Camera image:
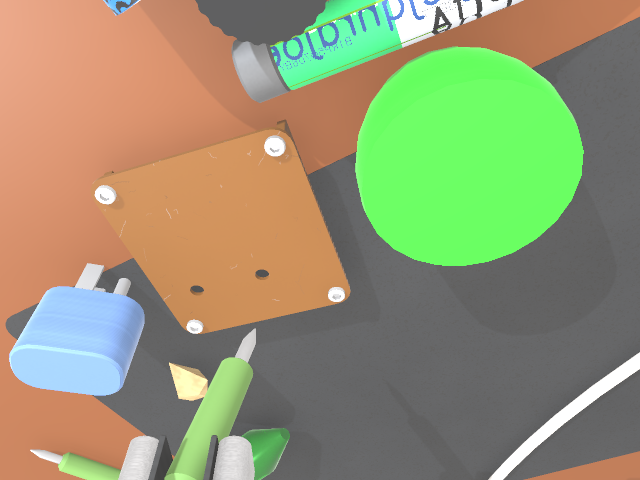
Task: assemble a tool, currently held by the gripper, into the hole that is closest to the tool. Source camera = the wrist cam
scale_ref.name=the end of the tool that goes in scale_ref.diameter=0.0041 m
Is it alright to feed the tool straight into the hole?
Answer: Not yet. Swing the tool's tail end 11° to the right and 6° away from the viewer, pivoting on its tip. Move the tool 5 mm away from the viewer. Then slide it straight in.
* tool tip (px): (255, 329)
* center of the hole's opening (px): (262, 274)
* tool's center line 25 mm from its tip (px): (229, 387)
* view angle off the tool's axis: 43°
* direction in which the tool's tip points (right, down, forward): [0.18, -0.50, 0.85]
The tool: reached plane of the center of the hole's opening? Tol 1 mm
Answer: no
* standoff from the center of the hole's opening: 31 mm
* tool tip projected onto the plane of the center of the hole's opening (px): (263, 264)
